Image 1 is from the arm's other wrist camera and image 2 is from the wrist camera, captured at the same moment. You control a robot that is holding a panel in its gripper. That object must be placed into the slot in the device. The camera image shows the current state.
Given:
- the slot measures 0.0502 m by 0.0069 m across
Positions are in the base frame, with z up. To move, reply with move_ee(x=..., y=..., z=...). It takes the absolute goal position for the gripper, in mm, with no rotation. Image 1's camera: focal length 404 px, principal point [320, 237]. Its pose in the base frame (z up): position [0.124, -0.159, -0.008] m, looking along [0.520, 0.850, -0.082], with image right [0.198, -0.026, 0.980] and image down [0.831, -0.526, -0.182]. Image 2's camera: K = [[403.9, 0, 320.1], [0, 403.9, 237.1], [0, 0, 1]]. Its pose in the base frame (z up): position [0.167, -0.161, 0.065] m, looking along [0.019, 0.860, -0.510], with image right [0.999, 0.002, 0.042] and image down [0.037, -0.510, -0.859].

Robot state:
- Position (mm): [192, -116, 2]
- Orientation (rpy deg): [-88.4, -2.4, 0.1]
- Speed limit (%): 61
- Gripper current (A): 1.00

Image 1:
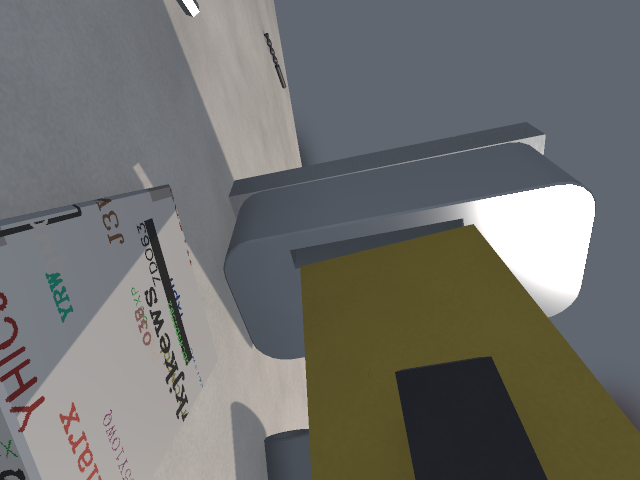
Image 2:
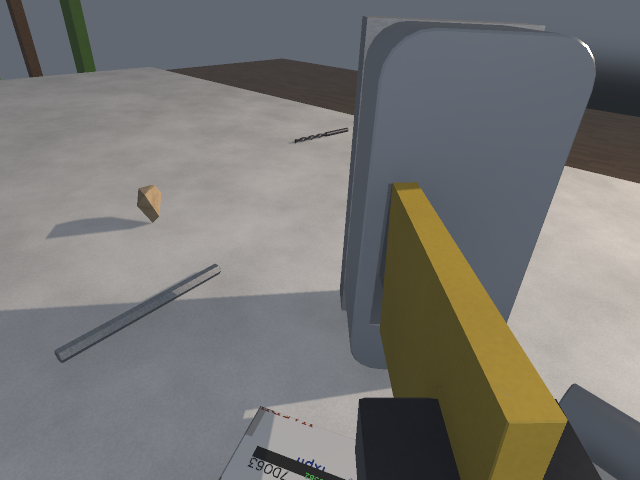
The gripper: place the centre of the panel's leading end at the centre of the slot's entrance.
move_ee(x=191, y=-112, z=0)
